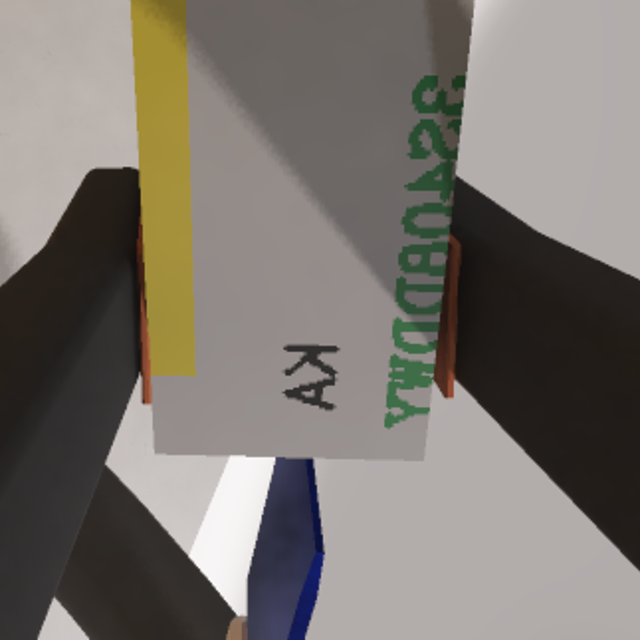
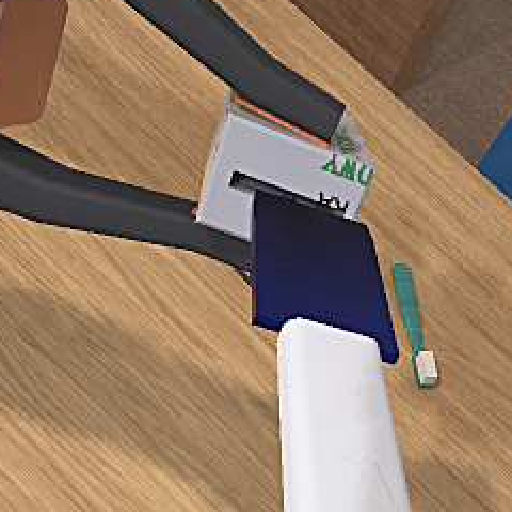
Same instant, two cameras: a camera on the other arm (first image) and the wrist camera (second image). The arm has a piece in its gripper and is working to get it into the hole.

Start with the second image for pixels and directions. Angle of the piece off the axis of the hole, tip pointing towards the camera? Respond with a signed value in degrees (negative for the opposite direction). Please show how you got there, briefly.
Tip at (310, 209)
50 mm back along its center line: (327, 342)
If it were straight, that would be at (328, 300)
The difference has a component of 42.1 px further from the camera
At about 5.42 px/mm, that's 42.1 / 5.42 = 7.8 mm
Its tail end leans asin(7.8 / 50) = 9° that way, so its tip points nearer to the camera
=> +9
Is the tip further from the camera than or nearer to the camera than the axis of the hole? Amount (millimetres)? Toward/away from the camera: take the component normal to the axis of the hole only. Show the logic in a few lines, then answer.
The second image: tip at (310, 209), hole at (286, 198)
The first image: tip at (309, 458), hole at (271, 333)
Let g be the gap along the axis, d the offset away from the second image's camera, and s the offset to the right in the second image
s ≈ 5.2 mm
In the second image it looks 2.8 mm out along the axis: 0.28 g + 0.96 d - 0.04 s = 2.8
In the first image it looks 16.1 mm out along the axis: 0.77 g - 0.27 d - 0.58 s = 16.1
Solving: g = 23.5 mm, d = -3.7 mm
=> Nearer, 3.7 mm
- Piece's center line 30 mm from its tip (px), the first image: (273, 593)
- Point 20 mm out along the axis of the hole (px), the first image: (269, 454)
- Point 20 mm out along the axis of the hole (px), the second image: (289, 225)
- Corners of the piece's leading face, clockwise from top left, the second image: (255, 188), (366, 224), (364, 228), (253, 193)
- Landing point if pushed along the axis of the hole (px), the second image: (305, 179)
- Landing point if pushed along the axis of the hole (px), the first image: (315, 320)
